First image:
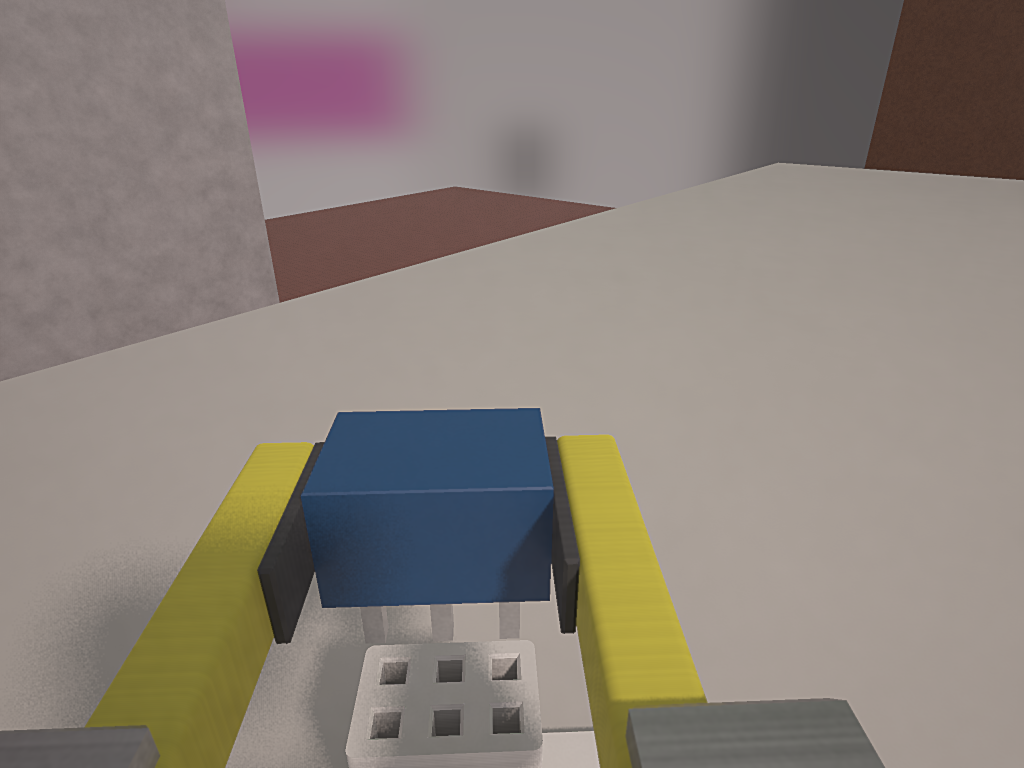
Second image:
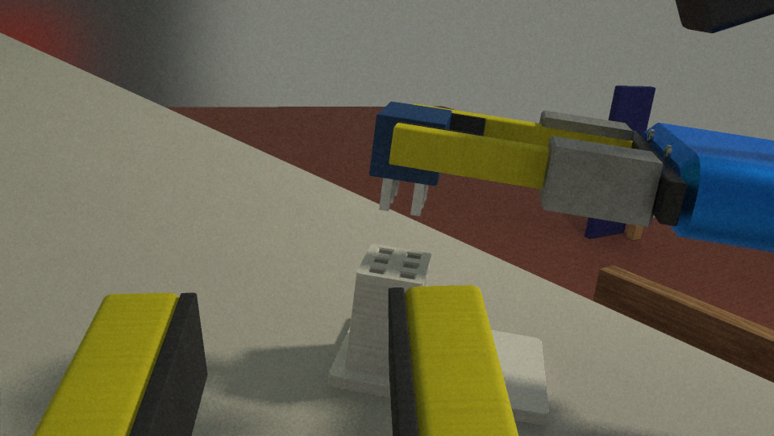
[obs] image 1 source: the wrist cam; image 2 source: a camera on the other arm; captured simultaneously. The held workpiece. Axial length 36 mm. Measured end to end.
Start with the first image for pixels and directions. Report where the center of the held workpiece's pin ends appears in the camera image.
(445, 607)
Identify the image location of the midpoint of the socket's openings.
(447, 693)
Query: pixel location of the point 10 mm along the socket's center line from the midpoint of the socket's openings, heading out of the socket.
(445, 659)
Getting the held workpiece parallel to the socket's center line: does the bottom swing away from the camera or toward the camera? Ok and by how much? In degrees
0.0 degrees
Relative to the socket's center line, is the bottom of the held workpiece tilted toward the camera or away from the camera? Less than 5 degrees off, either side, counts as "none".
none
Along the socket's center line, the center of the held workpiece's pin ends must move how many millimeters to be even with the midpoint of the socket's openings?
24.2 mm
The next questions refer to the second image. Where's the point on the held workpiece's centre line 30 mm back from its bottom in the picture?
(414, 128)
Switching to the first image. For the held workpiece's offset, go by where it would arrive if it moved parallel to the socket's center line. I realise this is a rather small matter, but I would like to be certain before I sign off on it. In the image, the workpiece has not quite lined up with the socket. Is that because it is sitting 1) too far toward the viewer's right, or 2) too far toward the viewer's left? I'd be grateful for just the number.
1
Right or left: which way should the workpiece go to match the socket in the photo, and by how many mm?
Left, 0.8 mm
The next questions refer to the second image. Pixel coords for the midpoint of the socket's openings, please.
(395, 262)
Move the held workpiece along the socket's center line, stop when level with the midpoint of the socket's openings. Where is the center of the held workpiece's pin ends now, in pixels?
(395, 261)
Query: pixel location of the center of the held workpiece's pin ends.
(403, 203)
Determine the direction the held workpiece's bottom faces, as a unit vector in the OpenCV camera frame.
[-0.13, 0.95, 0.28]
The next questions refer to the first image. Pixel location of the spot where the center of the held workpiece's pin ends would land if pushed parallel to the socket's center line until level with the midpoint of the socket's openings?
(451, 692)
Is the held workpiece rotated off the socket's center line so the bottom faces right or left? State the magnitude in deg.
left, 0.2 degrees
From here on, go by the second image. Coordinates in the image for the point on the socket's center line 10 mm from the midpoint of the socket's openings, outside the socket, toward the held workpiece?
(399, 238)
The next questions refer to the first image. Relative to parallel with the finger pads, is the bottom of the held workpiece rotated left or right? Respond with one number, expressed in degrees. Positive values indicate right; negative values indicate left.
-0.2
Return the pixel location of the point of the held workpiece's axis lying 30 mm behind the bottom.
(436, 477)
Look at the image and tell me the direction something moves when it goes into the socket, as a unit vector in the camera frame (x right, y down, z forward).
[0.01, 0.90, 0.44]
